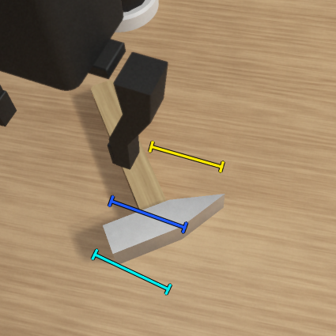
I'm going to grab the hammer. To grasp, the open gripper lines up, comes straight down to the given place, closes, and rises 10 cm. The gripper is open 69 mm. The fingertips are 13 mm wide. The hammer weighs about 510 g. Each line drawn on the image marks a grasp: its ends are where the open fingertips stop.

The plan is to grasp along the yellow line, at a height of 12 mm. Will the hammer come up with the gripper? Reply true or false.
false
